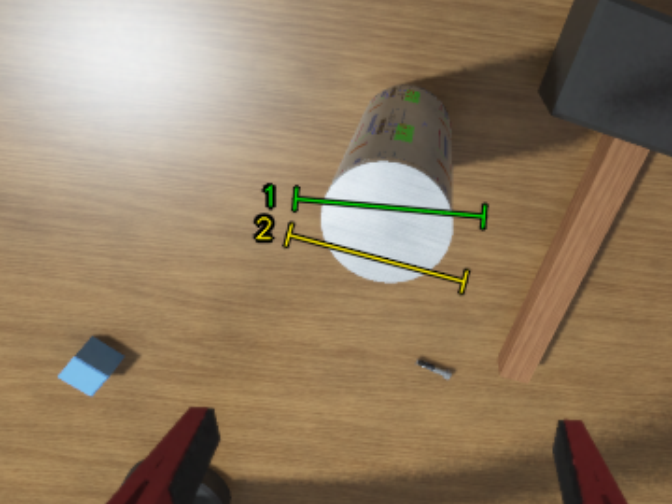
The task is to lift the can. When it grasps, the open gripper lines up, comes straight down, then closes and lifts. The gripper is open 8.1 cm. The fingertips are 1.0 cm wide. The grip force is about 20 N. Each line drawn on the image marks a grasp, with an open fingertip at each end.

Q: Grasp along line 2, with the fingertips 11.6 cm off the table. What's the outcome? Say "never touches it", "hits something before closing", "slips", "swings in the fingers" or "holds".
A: slips
